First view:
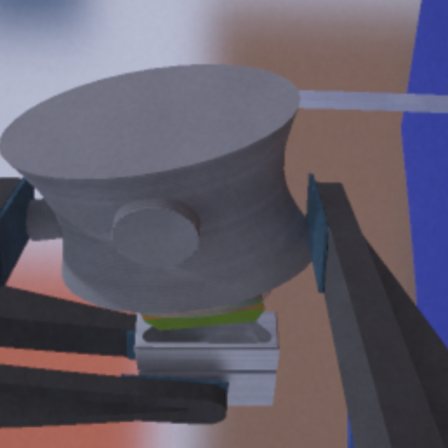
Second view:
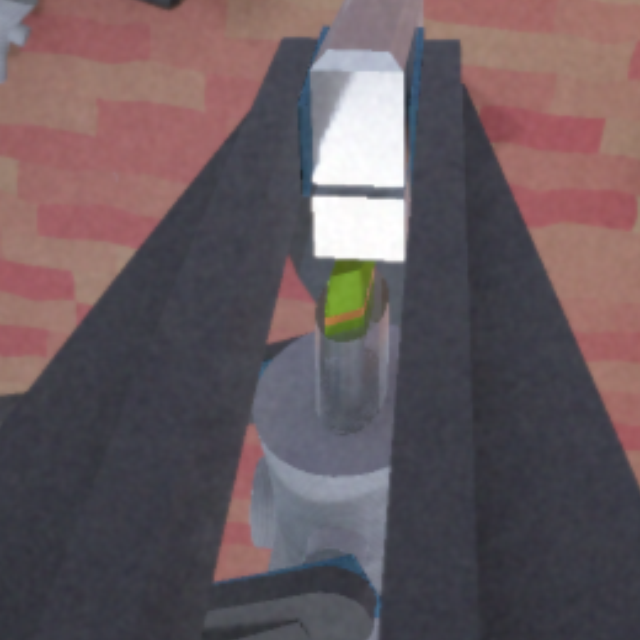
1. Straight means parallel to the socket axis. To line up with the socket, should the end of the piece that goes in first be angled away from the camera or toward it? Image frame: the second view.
toward

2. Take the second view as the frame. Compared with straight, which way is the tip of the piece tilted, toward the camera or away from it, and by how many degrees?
Away from the camera, 11°

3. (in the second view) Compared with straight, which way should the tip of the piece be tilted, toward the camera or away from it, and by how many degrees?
Toward the camera, 11°

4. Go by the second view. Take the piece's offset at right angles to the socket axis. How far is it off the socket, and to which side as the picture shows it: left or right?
2.7 mm to the left

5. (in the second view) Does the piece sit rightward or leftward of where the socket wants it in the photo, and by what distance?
Leftward, 2.7 mm

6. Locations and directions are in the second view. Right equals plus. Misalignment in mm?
-2.7 mm

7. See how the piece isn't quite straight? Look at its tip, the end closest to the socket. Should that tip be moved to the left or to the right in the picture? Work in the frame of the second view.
Left
